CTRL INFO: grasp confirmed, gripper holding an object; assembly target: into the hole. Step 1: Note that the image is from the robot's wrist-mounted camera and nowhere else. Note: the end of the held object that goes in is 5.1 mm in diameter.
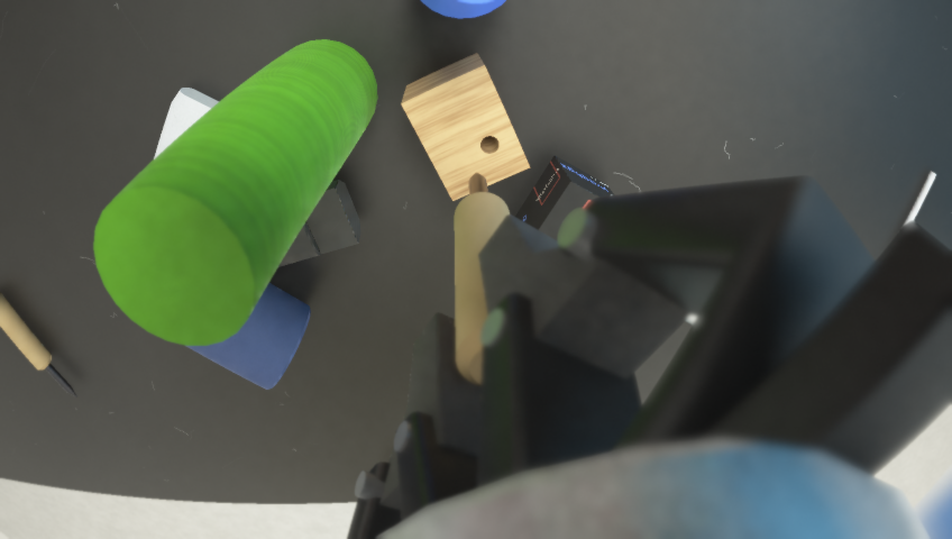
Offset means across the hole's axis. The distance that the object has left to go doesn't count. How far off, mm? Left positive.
5.9 mm

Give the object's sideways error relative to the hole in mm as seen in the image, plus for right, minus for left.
-5.9 mm

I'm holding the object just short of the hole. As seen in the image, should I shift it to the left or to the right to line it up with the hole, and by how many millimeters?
To the right, 5.9 mm

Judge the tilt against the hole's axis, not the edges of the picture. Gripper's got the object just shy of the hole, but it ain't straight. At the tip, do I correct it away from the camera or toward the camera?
Toward

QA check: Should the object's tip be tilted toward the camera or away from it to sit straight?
The tip should be tilted 2° toward the camera.

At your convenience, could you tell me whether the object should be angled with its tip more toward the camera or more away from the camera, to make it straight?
Toward

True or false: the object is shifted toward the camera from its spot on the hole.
False

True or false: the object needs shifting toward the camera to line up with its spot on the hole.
True

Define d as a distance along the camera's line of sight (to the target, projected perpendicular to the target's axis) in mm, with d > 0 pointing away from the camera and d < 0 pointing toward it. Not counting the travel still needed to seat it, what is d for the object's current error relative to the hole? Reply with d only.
5.2
